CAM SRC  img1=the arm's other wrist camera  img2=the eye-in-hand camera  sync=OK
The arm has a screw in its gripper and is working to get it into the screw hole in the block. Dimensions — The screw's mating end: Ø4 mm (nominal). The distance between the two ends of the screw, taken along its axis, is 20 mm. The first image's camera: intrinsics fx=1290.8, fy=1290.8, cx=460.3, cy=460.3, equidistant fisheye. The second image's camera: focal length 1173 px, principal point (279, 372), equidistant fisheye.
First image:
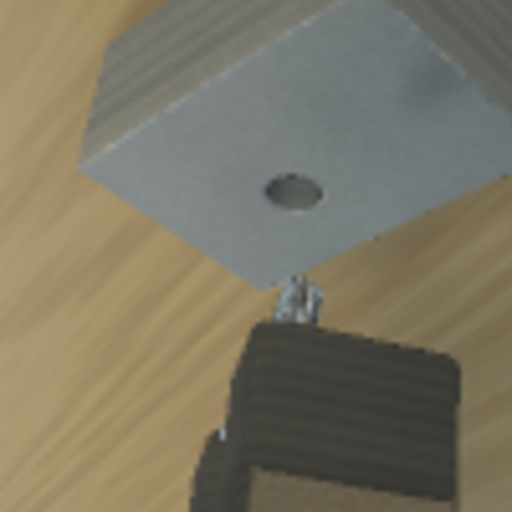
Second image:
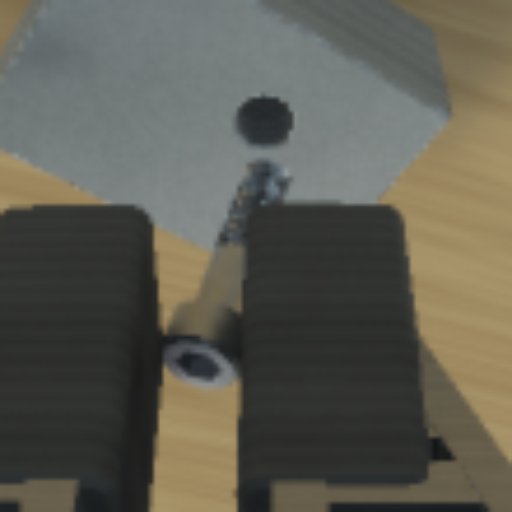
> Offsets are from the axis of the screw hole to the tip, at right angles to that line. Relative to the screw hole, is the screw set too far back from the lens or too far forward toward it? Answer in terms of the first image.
Too far back from the lens, 0.7 mm.
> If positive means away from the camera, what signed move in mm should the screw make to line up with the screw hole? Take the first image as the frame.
-0.7 mm
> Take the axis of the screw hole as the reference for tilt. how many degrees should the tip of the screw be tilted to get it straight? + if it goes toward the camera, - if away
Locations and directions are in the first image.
+16°
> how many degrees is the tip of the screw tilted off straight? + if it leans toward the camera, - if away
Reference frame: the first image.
-16°
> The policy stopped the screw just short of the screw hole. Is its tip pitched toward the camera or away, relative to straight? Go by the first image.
Its tip is pitched away from the camera.
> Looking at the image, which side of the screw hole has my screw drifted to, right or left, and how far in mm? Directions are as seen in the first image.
Right, 1.6 mm
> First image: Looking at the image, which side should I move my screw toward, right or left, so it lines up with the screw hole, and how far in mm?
Left, 1.6 mm
